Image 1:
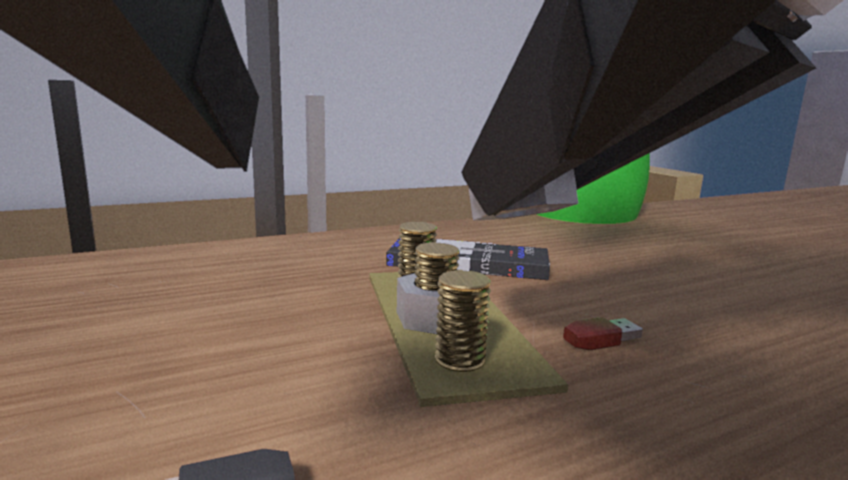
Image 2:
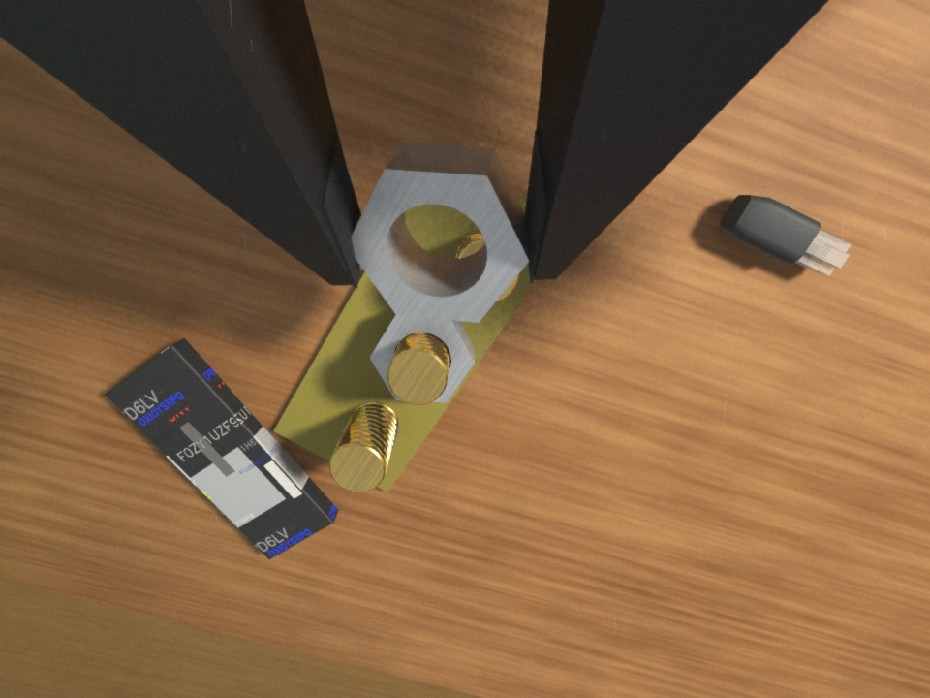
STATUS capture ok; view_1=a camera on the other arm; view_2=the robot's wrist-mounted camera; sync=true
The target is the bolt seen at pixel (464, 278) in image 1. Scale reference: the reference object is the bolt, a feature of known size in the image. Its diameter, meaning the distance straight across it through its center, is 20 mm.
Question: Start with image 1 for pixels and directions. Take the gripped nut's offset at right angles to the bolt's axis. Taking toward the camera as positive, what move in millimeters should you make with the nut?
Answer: -1.7 mm
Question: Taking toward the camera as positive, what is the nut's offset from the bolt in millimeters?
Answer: 1.7 mm
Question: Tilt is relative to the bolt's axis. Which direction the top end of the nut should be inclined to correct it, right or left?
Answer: It should be inclined to the right.
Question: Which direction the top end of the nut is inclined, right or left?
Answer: It is inclined to the left.
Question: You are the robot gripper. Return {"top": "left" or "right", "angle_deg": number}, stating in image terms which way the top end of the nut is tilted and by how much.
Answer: {"top": "left", "angle_deg": 12}
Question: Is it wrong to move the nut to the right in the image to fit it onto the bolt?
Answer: Yes
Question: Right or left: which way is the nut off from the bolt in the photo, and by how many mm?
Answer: Right, 19.6 mm
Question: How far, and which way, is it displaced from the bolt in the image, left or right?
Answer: 19.6 mm right
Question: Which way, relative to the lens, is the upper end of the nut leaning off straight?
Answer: Away from the lens
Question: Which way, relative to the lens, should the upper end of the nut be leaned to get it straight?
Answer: Toward the lens
